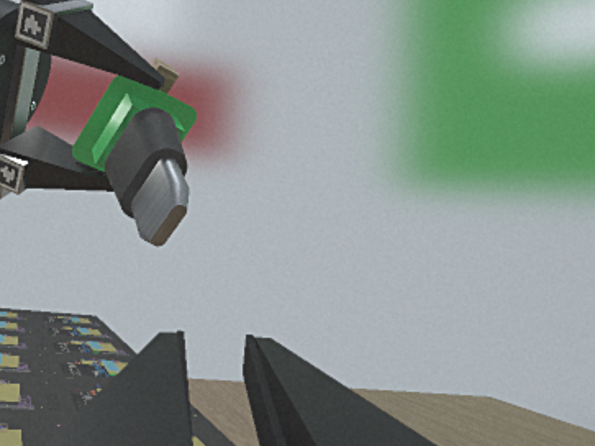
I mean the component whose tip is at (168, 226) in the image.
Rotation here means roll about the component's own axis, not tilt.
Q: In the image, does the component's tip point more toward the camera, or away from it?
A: Toward
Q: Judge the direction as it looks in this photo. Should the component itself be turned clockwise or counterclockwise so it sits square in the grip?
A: Counterclockwise
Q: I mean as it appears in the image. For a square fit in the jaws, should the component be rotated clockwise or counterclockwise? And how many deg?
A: Counterclockwise, 17 degrees
